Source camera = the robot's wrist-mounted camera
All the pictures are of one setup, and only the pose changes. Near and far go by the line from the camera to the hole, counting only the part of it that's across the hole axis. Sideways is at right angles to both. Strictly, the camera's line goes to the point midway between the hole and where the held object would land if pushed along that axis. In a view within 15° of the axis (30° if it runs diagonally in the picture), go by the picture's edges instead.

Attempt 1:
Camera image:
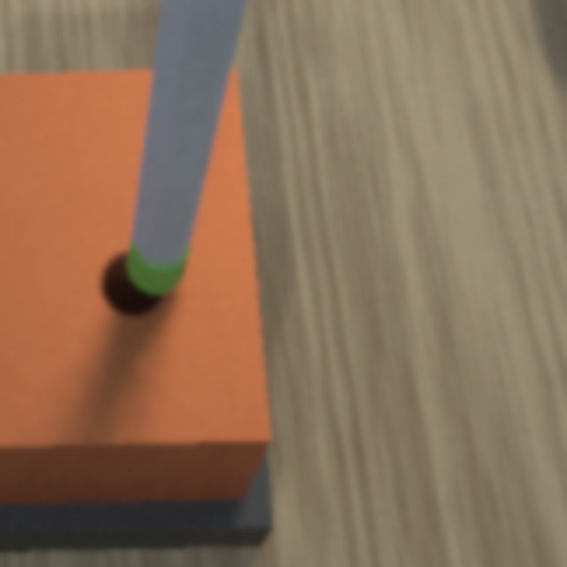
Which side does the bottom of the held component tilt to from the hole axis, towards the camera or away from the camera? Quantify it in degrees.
0 degrees

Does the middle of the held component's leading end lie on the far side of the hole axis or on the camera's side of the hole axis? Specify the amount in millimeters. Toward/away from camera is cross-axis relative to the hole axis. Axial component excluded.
Far side, 1.8 mm
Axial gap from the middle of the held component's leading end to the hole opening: 4.3 mm

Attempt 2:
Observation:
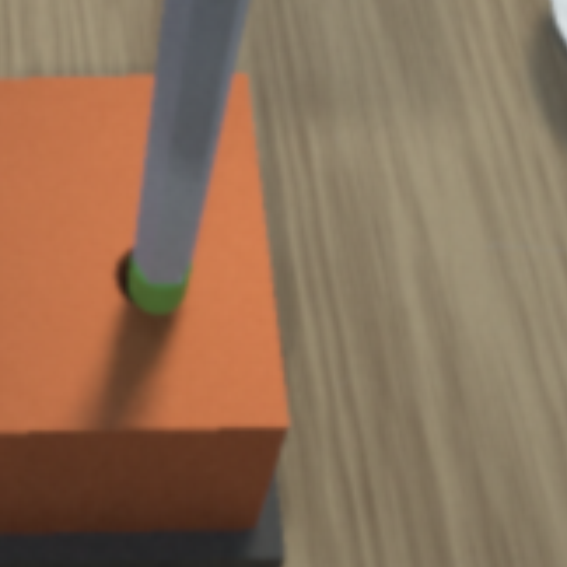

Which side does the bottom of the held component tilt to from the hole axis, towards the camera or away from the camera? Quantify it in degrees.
Away, 6 degrees

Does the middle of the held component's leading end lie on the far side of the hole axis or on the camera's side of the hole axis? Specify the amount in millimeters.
Camera's side, 2.8 mm
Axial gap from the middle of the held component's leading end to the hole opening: 2.9 mm

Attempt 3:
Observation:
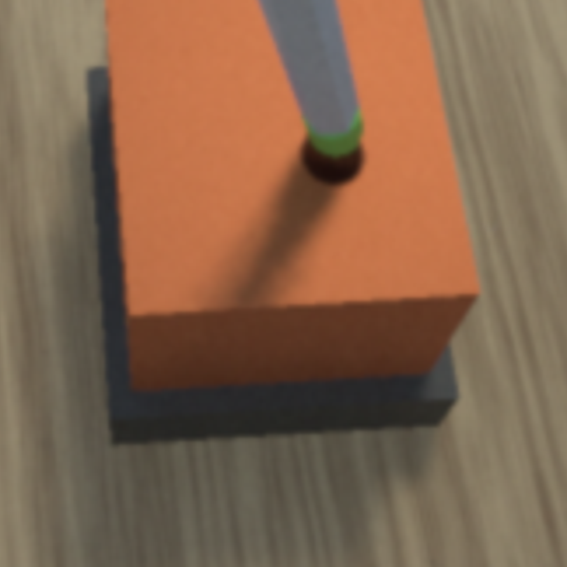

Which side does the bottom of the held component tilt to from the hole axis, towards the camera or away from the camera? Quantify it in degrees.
Away, 12 degrees

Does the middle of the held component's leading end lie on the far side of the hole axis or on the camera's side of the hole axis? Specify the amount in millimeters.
Far side, 1.6 mm
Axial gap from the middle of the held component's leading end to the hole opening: 7.5 mm

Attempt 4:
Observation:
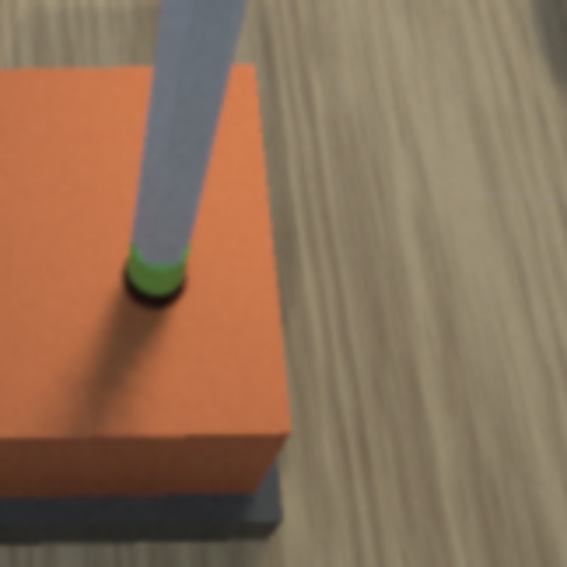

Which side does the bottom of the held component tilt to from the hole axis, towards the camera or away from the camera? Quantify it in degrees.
0 degrees

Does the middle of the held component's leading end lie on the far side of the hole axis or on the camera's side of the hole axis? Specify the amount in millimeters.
0.0 mm
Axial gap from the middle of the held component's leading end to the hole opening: 5.9 mm

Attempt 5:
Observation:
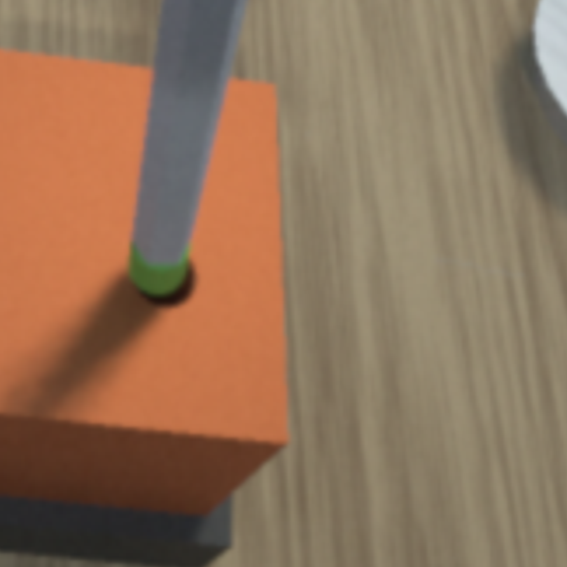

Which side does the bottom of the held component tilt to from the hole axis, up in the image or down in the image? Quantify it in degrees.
Up, 3 degrees

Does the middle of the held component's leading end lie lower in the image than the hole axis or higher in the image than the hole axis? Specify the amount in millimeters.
Lower, 0.6 mm
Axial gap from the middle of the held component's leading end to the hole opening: 5.4 mm
